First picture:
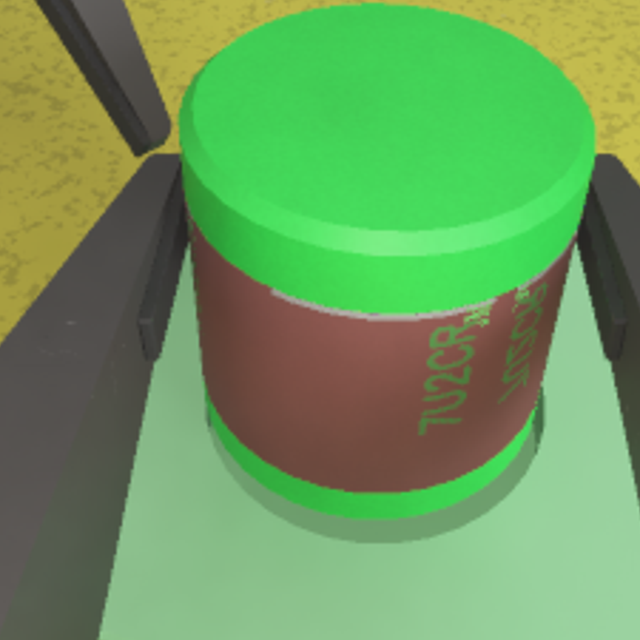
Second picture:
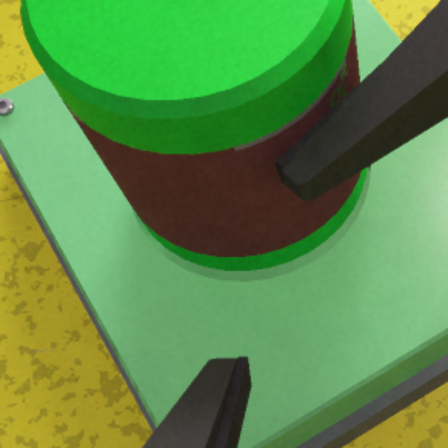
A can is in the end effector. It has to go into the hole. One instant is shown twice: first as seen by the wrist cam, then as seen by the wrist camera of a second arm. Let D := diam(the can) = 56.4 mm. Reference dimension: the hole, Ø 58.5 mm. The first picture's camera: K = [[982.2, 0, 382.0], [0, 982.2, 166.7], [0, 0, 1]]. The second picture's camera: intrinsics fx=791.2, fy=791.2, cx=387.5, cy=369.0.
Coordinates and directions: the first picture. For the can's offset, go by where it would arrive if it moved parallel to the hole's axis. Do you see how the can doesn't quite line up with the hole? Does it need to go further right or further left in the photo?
It needs to go further right.
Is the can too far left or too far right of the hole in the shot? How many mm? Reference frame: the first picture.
Left, 1 mm
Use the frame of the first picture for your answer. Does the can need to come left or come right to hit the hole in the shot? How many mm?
Right, 1 mm
